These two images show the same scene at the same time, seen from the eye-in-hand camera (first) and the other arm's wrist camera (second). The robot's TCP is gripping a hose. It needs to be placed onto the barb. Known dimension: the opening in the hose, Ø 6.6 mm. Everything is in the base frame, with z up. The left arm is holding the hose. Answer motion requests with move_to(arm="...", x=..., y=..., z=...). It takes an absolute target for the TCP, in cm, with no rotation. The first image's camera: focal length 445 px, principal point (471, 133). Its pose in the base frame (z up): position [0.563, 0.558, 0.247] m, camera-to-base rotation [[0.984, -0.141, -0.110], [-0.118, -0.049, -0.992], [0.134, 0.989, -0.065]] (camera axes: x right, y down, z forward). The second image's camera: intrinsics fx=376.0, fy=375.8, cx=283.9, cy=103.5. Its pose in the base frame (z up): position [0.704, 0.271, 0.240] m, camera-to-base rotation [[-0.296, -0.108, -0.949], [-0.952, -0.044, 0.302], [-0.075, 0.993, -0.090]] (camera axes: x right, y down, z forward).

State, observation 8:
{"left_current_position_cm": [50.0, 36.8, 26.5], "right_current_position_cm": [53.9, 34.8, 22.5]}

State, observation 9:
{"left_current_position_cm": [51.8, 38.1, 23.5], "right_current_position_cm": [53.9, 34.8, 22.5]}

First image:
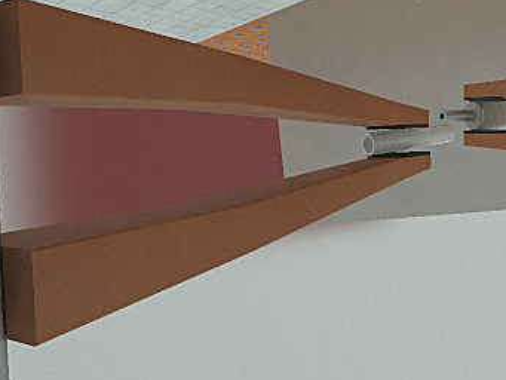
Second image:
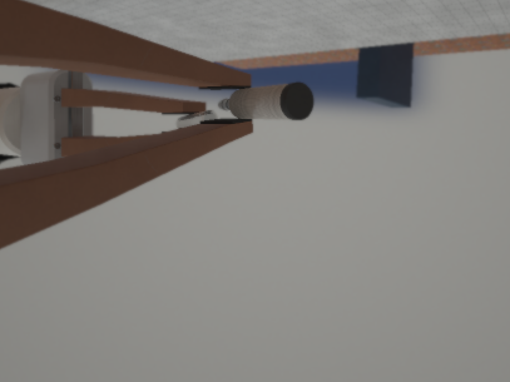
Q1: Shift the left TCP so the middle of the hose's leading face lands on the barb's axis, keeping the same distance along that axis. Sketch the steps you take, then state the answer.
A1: Now at [51.8, 38.1, 23.5]
Move by [-0.4, -0.3, -0.8]
x: 51.8 - 0.4 = 51.4
y: 38.1 - 0.3 = 37.8
z: 23.5 - 0.8 = 22.7
Answer: move_to(arm="left", x=51.4, y=37.8, z=22.7)
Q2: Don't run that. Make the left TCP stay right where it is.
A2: move_to(arm="left", x=51.8, y=38.1, z=23.5)
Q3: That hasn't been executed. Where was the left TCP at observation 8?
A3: [50.0, 36.8, 26.5]
